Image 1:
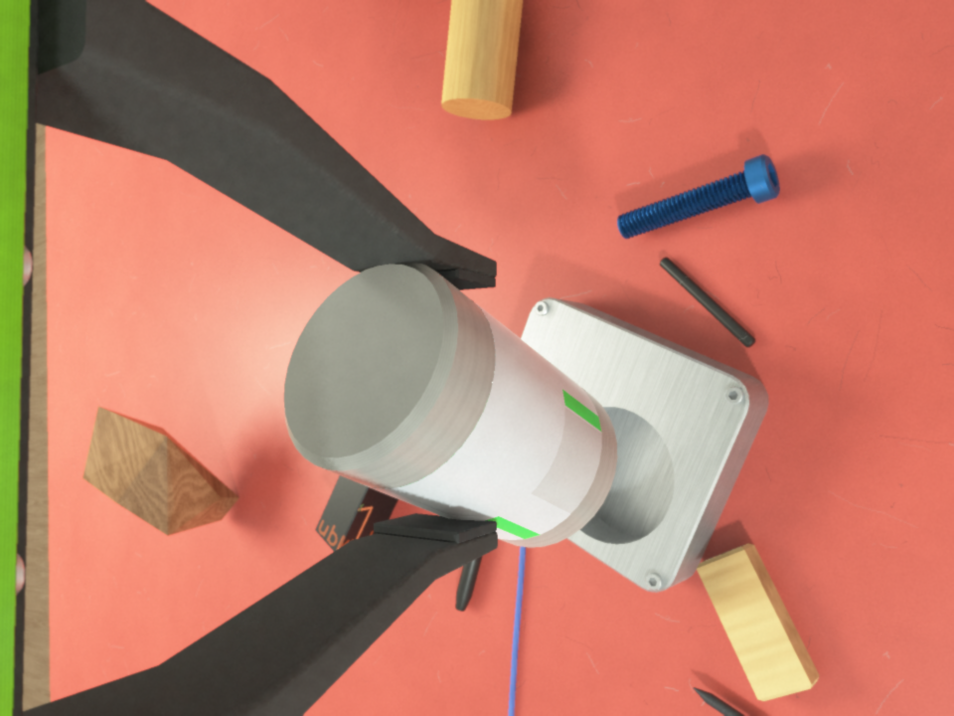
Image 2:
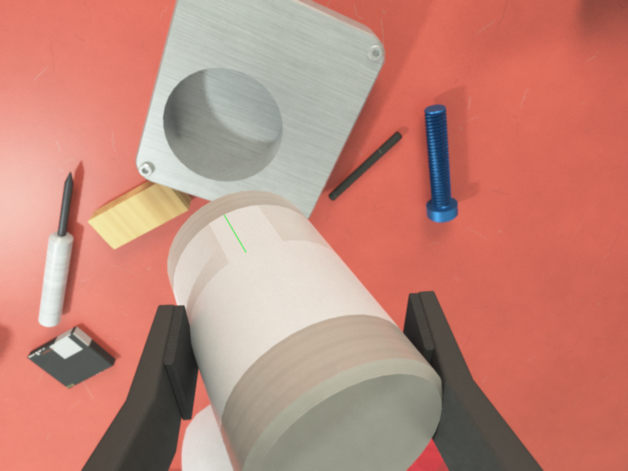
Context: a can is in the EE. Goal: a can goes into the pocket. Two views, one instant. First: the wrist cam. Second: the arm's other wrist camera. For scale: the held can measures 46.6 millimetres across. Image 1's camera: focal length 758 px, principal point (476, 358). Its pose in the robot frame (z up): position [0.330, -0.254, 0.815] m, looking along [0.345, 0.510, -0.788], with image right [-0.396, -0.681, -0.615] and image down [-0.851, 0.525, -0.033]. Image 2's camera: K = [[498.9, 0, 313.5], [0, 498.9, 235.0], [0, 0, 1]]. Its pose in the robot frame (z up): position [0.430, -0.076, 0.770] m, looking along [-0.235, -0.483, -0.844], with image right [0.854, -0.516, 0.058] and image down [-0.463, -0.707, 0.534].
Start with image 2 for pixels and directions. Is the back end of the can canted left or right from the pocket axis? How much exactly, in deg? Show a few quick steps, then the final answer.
Leading end at (241, 253)
50 mm back along its center line: (303, 363)
If it were straight, that would be at (227, 374)
The difference has a component of 73.5 px right
At about 4.18 px/mm, that's 73.5 / 4.18 = 17.6 mm
Its back end leans asin(17.6 / 50) = 21° that way, so its leading end points left
So: Right, 21°
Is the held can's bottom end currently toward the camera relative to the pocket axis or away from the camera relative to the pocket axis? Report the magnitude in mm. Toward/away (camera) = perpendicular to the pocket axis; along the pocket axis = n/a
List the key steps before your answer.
Image 2: leading end at (241, 253), pocket at (223, 128)
Image 1: leading end at (542, 464), pocket at (609, 474)
Let g be the gap along the axis, d the offset away from image 2's camera, and s the offset to the right in image 2
s ≈ 14.2 mm
In image 2 it looks 36.1 mm out along the axis: 0.36 g + 0.93 d - 0.08 s = 36.1
In image 1 it looks 17.4 mm out along the axis: 0.48 g - 0.77 d - 0.42 s = 17.4
Solving: g = 69.7 mm, d = 13.1 mm
So: Away, 13.1 mm
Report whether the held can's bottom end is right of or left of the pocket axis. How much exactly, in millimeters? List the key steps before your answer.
Leading end at (241, 253), pocket at (223, 128)
Gap along the axis ≈ 69.7 mm
Pushed straight in, it lands at (251, 163)
Its miss has a component of 33.9 px right
Scale that way ≈ 2.38 px/mm
Offset = 33.9 / 2.38 = 14.2 mm
So: Right, 14.2 mm
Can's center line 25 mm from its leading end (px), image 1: (493, 435)
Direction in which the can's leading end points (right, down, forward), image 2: [-0.41, -0.50, 0.76]
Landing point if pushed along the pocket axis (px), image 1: (651, 448)
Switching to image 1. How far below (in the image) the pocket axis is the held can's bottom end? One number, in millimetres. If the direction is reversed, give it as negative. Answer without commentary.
-6.7
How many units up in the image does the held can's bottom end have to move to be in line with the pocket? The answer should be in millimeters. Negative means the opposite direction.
-6.7
